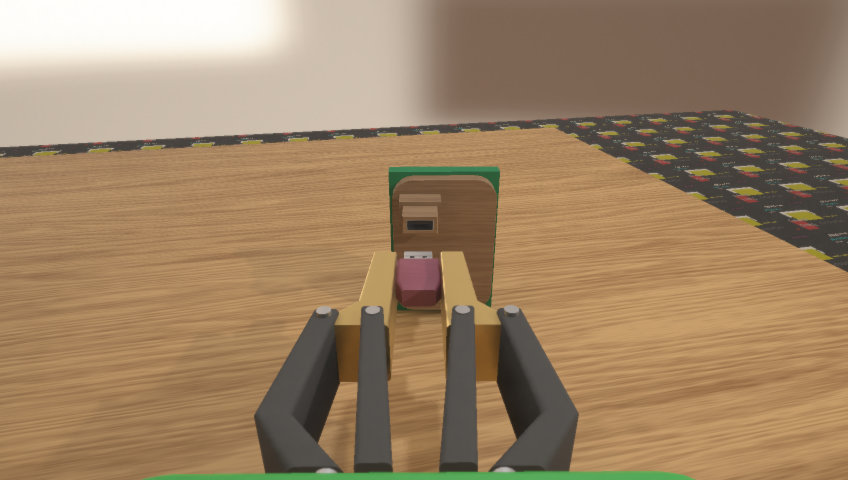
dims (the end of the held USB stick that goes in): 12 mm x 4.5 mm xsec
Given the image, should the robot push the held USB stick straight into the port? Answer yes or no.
No. Swing the held USB stick's tail end 2° away from the camera, pivoting on its tip. Shift the held USB stick 0.7 mm right and 4.4 mm towards the camera. Then push it straight in.

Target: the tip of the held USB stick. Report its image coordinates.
(418, 255)

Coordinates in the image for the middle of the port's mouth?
(420, 225)

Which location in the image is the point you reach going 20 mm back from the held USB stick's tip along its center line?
(418, 277)

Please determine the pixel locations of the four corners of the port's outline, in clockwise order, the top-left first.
(406, 220), (433, 220), (433, 229), (407, 230)

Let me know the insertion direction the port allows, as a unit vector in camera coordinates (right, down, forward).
[-0.01, -0.43, 0.90]

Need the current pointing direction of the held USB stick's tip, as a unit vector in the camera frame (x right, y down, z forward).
[-0.02, -0.40, 0.92]

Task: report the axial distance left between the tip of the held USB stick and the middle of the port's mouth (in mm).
22.9

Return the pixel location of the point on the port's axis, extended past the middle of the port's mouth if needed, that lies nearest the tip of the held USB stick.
(419, 246)

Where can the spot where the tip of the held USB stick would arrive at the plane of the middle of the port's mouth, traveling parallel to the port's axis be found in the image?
(418, 233)

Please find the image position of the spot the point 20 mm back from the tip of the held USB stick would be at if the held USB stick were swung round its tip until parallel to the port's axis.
(418, 279)
